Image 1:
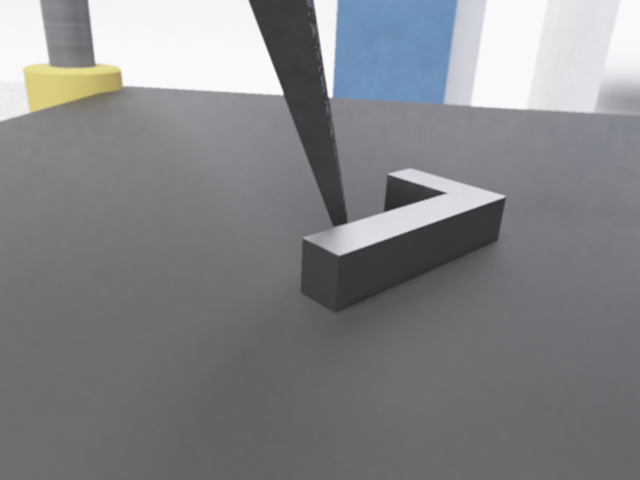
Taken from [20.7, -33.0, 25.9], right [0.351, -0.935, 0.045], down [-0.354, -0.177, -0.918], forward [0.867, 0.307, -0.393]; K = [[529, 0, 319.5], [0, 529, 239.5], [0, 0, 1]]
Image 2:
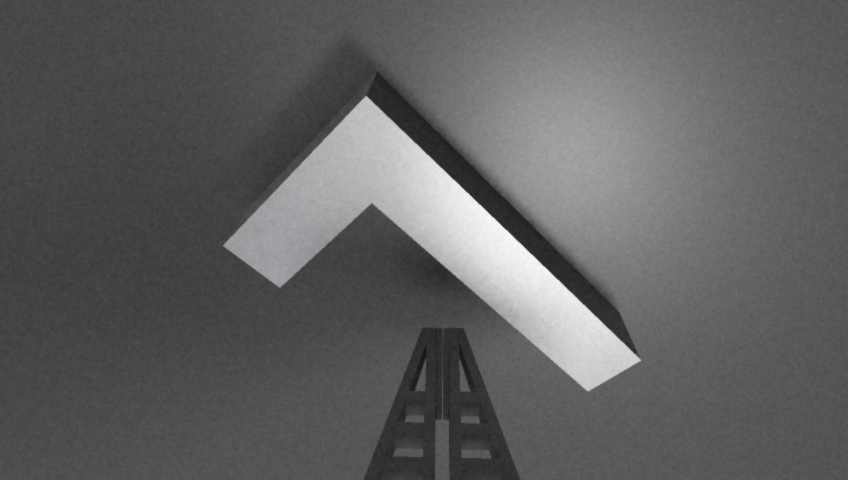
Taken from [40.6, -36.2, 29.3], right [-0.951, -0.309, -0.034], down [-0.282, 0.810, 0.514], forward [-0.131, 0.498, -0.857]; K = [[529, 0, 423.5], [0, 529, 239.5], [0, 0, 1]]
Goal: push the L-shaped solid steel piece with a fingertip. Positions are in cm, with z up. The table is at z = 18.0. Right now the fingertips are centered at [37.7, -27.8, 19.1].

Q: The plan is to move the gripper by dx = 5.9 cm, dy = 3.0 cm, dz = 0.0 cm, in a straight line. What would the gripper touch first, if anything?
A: Nothing

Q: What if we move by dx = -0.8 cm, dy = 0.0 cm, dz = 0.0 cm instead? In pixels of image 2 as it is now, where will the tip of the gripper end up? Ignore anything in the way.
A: [470, 341]
